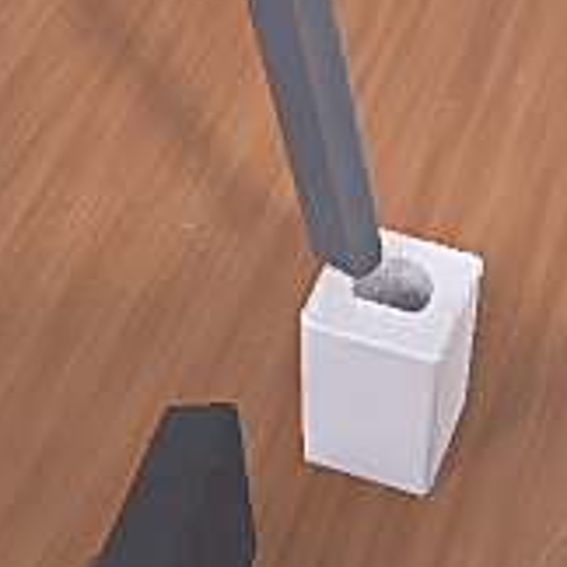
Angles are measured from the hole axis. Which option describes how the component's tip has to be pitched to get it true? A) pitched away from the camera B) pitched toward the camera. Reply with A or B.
A

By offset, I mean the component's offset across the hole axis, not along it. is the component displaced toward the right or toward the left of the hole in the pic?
toward the left

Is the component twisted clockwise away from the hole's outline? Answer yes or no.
Yes

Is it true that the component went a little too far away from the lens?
Yes

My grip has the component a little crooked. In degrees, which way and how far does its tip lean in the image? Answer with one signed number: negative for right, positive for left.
-10°

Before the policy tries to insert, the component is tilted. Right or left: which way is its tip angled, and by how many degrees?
Right, 10 degrees
